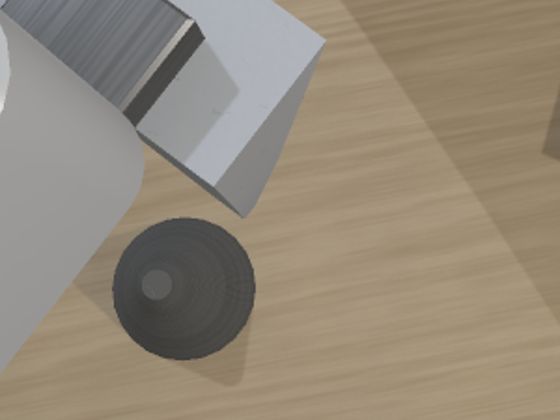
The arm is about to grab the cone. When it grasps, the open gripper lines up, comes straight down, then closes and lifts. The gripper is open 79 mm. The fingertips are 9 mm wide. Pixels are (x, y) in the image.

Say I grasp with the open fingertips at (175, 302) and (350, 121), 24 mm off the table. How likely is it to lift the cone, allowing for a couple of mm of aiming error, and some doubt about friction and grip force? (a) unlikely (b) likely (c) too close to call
a
